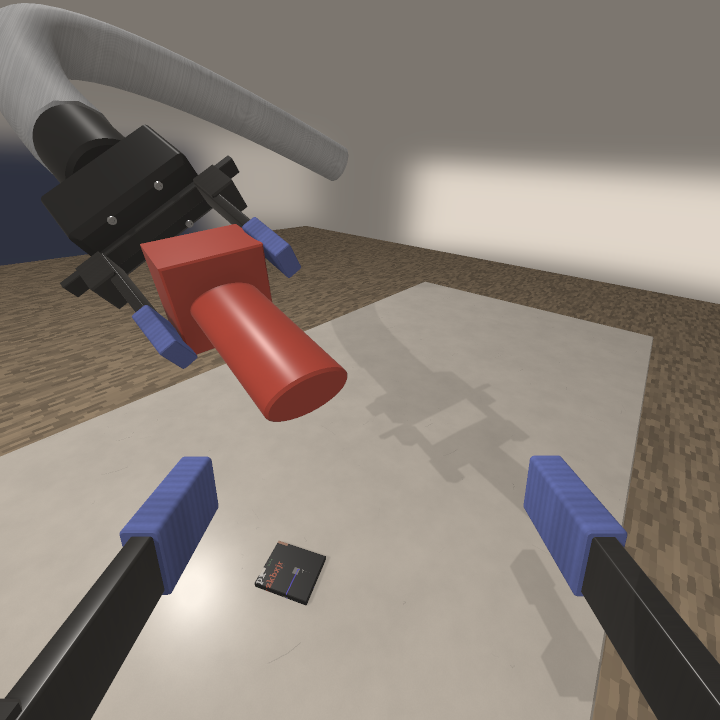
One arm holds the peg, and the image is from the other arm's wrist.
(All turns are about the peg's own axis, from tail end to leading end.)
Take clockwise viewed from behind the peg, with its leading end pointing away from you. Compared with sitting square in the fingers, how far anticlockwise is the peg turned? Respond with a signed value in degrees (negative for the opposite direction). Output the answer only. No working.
26

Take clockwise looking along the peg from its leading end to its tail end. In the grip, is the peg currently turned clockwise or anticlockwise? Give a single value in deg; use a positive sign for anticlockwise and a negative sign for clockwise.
-26
